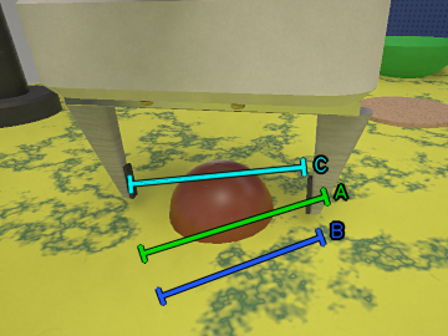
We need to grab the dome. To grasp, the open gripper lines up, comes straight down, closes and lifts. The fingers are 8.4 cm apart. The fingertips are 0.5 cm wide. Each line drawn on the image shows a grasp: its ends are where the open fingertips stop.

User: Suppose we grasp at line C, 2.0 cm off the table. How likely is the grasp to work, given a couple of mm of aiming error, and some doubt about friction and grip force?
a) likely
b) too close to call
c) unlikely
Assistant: c
